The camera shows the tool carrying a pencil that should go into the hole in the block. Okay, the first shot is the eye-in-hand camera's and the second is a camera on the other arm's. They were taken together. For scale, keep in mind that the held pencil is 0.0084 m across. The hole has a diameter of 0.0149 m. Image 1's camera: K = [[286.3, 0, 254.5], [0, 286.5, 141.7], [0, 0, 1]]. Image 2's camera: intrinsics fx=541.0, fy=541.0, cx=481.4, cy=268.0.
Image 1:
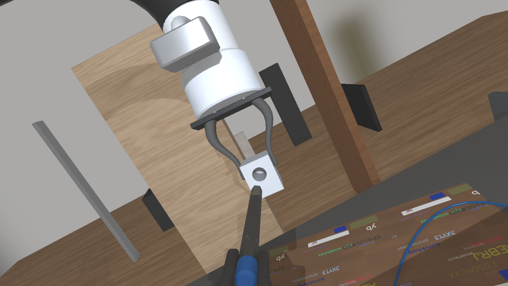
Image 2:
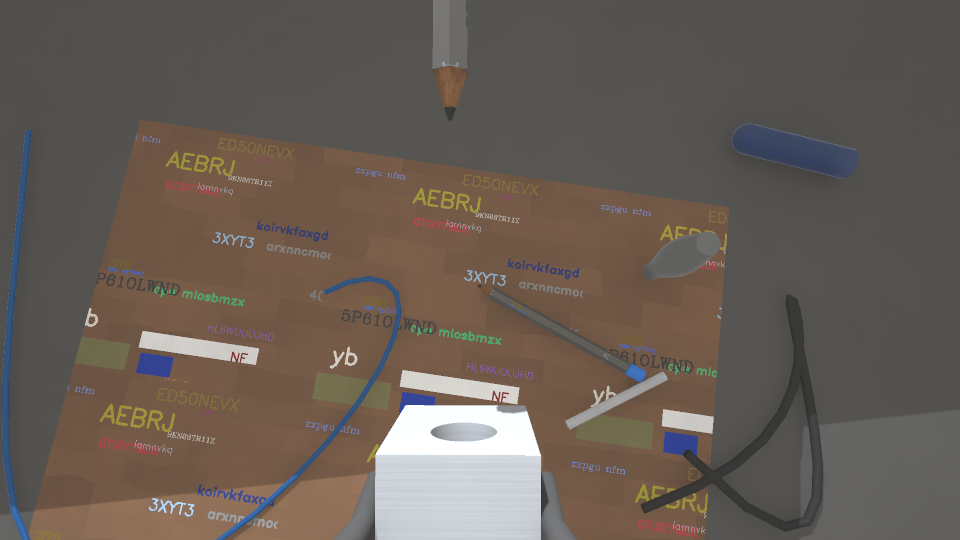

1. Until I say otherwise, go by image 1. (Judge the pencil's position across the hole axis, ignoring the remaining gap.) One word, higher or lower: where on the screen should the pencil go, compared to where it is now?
lower
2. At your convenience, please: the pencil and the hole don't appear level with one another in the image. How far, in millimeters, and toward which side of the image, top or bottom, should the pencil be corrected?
Toward the bottom, 7 mm
